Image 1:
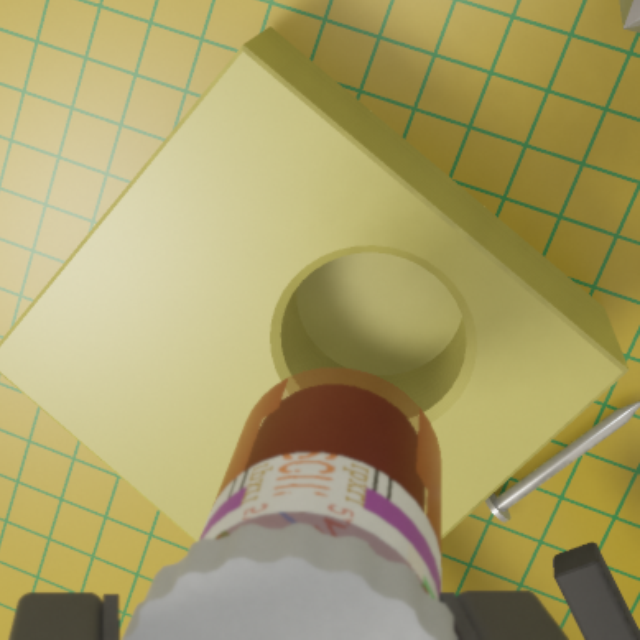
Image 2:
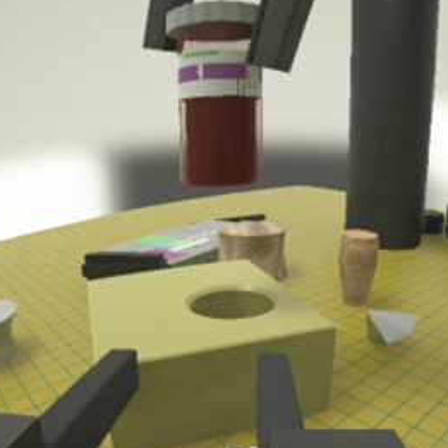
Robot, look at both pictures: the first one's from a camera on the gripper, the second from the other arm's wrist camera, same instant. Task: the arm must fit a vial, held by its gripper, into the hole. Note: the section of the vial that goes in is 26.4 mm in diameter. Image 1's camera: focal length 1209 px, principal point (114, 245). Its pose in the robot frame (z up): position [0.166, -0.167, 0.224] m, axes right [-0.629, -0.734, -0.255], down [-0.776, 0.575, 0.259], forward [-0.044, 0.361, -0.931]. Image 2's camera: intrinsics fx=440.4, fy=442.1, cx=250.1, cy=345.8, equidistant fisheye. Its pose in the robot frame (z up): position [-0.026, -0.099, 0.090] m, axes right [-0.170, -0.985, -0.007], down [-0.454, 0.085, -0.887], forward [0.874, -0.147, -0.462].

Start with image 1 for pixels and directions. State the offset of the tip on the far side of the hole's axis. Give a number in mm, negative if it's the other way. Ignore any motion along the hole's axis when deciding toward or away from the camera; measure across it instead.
2

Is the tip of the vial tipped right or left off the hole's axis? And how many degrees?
0°
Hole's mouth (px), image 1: (371, 343)
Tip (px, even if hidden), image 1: (339, 457)
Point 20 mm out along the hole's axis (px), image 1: (363, 388)
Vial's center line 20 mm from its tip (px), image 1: (325, 529)
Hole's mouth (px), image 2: (232, 300)
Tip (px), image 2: (222, 182)
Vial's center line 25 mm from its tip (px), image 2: (220, 106)
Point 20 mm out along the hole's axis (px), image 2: (230, 245)
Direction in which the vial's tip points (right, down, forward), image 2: [0.01, 0.89, 0.46]
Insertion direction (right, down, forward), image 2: [0.01, 0.89, 0.46]
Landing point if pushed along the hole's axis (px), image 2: (225, 300)
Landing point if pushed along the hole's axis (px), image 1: (359, 351)

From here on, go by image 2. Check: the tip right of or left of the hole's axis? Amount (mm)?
2 mm left

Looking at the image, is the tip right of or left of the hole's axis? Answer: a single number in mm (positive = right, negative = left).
-2
